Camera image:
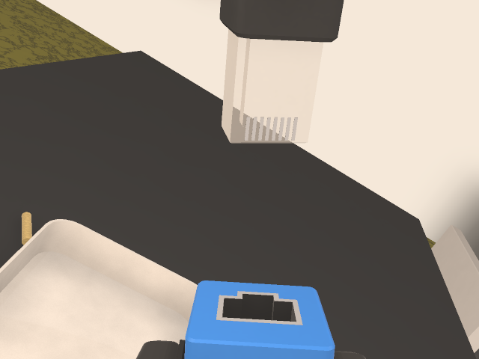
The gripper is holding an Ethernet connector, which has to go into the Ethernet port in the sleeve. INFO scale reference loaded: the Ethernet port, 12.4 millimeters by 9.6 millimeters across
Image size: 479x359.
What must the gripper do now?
Tilt the Ethernet connector's tail end 3° left and 14° away from the camera, pivoting on its tip. Twist it 14° clockwise, as seen from its tail end. Move the Ethernet connector 1.2 mm right and 5.5 mm away from the camera. Then guide it straight in.
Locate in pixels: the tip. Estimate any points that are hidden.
(263, 135)
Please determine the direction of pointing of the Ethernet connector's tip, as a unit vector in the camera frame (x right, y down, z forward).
[-0.09, 0.89, 0.44]
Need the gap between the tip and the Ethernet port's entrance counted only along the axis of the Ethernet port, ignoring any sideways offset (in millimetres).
30.8 mm
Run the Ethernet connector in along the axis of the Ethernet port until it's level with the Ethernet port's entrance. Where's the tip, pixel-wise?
(250, 324)
